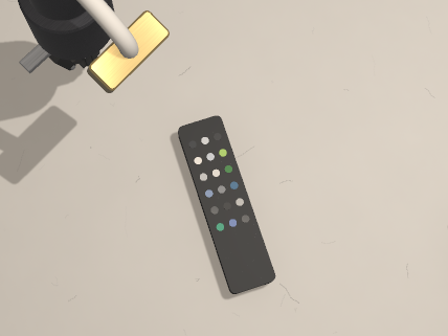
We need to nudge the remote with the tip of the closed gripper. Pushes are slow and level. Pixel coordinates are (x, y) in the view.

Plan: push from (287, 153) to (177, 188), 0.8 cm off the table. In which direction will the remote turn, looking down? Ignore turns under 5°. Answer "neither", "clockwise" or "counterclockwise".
counterclockwise
